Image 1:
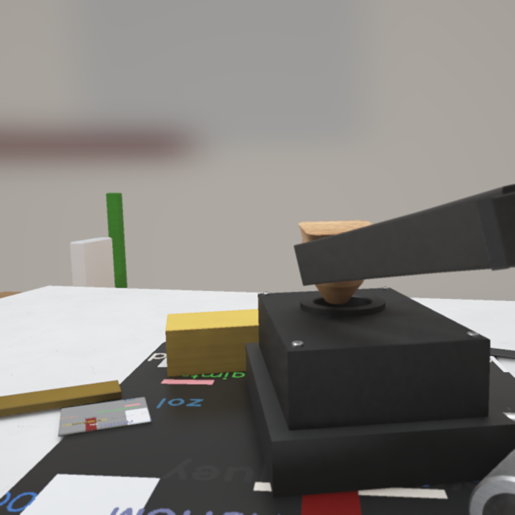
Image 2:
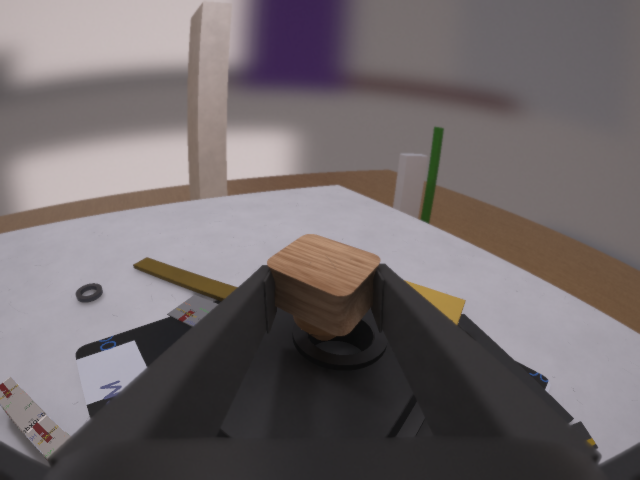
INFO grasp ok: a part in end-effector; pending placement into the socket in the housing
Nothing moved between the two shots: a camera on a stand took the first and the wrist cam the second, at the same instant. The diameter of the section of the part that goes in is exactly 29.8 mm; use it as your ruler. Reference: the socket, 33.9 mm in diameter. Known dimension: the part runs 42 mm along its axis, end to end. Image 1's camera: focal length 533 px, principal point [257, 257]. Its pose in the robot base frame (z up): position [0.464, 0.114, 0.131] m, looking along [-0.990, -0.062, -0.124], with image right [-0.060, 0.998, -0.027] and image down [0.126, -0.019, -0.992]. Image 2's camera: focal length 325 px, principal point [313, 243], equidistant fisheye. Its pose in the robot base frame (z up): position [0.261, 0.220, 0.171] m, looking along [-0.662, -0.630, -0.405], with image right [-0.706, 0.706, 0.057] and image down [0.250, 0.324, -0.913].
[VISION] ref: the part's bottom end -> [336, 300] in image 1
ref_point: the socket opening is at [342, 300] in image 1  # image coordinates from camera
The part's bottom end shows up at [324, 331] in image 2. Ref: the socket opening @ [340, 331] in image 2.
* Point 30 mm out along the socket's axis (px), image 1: [341, 249]
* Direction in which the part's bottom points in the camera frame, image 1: [0.01, 0.96, 0.27]
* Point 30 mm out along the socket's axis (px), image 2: [347, 281]
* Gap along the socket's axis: 2 mm
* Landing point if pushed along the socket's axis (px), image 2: [324, 334]
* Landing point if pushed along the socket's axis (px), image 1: [336, 303]
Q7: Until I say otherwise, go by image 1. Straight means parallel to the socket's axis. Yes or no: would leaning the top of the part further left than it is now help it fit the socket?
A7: yes
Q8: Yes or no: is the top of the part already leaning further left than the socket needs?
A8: no
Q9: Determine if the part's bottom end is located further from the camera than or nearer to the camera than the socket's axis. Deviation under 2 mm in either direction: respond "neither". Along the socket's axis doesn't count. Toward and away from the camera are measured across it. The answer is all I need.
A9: Nearer
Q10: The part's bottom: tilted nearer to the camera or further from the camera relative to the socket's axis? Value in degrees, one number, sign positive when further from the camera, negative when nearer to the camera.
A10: 8
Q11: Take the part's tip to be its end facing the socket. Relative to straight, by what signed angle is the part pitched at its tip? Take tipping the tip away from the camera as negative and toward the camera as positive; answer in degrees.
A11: -8°
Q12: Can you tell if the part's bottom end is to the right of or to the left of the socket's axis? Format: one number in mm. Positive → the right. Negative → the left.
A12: -3
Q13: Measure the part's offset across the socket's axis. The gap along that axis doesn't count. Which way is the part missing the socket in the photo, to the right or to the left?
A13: It's missing it to the left.
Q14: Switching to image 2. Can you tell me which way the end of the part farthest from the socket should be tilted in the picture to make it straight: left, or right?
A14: Right
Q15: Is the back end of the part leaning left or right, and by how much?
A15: Left, 4°
